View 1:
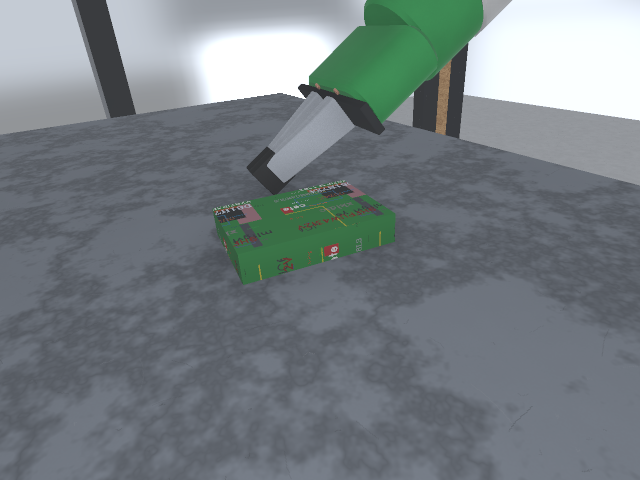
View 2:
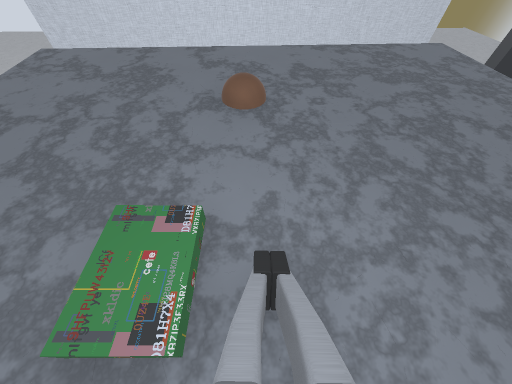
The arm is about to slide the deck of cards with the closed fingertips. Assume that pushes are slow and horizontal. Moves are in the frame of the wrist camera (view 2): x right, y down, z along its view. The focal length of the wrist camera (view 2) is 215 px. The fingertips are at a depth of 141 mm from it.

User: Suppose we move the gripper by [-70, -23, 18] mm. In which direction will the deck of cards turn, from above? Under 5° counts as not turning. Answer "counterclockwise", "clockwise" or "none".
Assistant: counterclockwise
